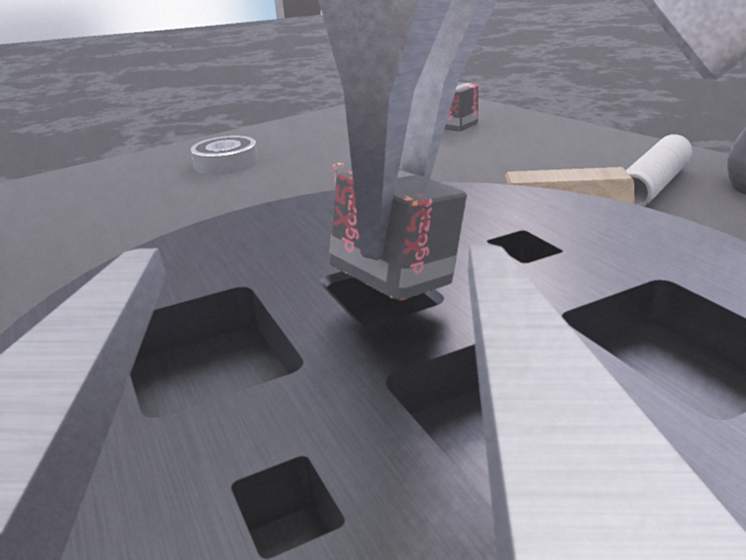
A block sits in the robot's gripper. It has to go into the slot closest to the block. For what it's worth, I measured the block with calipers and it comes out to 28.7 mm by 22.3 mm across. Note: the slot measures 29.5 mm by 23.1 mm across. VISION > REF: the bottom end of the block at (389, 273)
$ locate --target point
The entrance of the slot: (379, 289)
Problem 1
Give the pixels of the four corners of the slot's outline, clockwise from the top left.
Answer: (323, 279), (391, 260), (440, 300), (366, 323)
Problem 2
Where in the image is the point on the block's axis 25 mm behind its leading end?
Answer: (400, 185)
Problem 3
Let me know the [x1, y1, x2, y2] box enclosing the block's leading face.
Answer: [328, 250, 451, 301]
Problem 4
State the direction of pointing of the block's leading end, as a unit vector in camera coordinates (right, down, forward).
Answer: [-0.11, 0.91, 0.40]
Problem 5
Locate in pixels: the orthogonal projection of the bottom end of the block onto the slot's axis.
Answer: (378, 262)
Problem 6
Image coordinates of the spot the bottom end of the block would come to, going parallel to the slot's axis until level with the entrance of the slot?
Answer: (391, 301)
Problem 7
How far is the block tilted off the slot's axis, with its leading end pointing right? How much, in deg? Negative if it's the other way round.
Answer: -10
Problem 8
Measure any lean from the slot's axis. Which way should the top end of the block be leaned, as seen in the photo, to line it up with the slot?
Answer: Left
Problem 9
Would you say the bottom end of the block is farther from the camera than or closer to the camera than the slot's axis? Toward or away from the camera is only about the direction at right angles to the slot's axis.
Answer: Closer
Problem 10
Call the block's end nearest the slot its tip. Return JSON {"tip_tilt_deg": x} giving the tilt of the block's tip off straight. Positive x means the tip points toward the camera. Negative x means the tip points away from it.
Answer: {"tip_tilt_deg": 5}
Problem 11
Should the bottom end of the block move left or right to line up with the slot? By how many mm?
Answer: Left, 3.0 mm
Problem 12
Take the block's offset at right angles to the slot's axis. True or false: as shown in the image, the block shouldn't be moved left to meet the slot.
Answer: False
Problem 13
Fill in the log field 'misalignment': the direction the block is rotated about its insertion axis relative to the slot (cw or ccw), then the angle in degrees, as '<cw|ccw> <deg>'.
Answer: ccw 17
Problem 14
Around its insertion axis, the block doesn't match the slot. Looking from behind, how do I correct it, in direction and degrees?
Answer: Clockwise by 17°
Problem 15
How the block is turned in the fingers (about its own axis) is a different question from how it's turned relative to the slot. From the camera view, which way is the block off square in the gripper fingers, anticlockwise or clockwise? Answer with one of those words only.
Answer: clockwise
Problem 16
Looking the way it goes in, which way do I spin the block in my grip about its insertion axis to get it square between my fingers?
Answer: Counterclockwise
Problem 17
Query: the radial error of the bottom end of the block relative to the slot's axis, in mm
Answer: 8.0 mm
